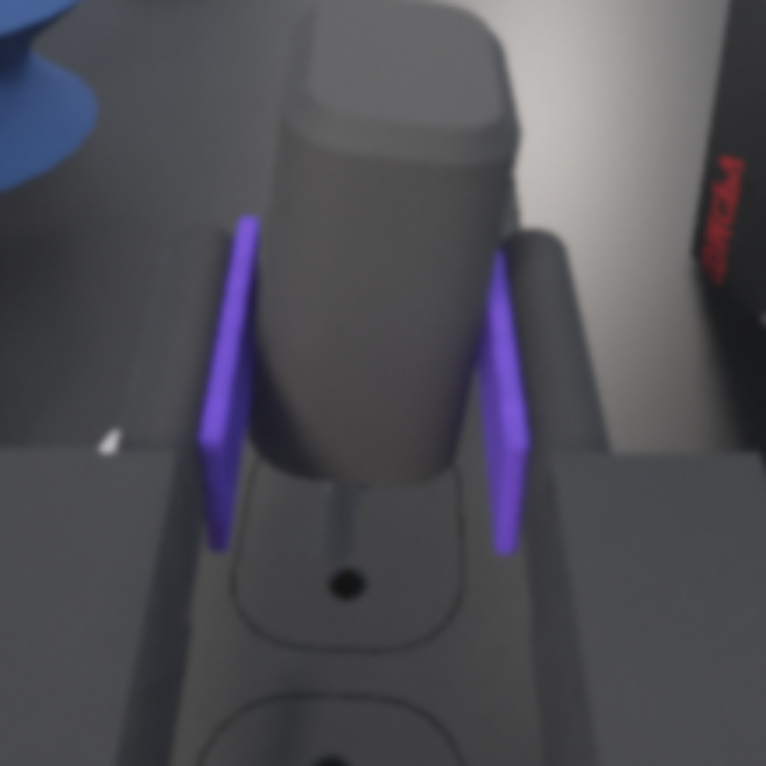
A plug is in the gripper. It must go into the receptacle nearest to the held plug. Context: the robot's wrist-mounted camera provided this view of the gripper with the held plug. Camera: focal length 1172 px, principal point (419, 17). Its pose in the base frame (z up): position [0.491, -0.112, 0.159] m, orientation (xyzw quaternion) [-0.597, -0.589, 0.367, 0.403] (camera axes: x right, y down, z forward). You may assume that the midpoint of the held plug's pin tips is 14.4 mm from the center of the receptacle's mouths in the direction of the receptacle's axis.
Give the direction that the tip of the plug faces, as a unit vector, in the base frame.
[-0.01, -0.11, -0.99]
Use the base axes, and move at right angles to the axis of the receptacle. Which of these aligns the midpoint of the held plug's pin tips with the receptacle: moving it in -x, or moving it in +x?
-x
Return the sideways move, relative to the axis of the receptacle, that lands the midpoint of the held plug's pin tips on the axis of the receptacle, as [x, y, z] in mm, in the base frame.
[-7.5, 2.1, 0.0]
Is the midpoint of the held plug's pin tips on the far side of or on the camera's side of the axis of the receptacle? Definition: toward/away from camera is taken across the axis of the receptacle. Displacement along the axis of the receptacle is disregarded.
camera's side
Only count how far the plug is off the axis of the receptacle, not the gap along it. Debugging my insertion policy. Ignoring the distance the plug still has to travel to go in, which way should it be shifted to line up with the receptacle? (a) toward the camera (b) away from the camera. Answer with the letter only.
b
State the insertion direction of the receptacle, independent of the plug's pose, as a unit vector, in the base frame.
[0.00, 0.00, -1.00]
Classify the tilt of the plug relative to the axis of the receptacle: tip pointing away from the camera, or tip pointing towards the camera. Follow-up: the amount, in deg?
away, 0.7°
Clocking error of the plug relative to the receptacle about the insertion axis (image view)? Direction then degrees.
CCW 2.5 deg
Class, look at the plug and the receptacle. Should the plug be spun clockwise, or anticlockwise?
clockwise
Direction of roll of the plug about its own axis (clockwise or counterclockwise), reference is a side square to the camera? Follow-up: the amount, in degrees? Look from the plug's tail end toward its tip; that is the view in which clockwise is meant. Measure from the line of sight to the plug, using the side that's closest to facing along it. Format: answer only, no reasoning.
counterclockwise, 4.8°
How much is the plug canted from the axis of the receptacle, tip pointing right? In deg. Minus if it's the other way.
-6.1
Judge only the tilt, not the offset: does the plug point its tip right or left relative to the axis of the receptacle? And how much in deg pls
left, 6.1°
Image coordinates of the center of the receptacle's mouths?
(351, 527)
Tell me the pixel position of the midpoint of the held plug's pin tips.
(336, 493)
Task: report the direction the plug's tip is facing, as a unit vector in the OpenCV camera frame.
[-0.14, 0.90, 0.41]
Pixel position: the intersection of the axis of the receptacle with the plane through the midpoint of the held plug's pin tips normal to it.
(353, 451)
